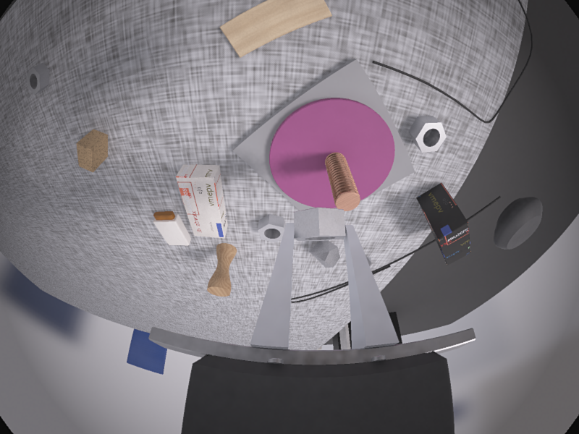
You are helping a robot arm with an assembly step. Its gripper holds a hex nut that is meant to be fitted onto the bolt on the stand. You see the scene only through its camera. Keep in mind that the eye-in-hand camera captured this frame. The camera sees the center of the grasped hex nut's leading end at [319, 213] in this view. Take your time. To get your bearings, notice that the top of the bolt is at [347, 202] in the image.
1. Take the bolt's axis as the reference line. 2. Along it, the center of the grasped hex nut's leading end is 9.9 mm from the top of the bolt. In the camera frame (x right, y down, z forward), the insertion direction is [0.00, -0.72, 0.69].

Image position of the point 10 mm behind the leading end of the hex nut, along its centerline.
[319, 231]
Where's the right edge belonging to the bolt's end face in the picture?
[359, 199]
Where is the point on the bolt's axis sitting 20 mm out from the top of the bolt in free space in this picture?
[355, 228]
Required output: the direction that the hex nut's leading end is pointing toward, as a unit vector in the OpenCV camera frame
[-0.02, -0.98, 0.20]
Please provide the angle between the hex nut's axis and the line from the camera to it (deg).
77.7
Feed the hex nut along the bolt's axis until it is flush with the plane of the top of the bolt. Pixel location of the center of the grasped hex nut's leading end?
[317, 201]
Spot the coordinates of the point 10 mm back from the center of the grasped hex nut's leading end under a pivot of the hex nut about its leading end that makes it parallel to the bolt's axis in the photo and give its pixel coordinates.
[320, 227]
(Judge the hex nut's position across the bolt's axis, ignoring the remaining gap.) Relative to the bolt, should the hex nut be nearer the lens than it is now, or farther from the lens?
Farther
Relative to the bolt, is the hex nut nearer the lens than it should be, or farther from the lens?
Nearer
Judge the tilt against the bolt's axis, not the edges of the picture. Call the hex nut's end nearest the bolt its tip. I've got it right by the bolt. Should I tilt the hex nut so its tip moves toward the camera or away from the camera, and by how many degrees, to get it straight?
Tip away from the camera, 31.0°
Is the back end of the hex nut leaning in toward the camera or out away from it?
away
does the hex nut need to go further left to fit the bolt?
no
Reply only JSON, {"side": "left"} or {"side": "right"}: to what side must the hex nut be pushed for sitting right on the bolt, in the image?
{"side": "right"}
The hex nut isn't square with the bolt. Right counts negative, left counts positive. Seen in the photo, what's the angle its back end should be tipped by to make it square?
-8.1°
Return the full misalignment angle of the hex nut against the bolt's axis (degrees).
31.9
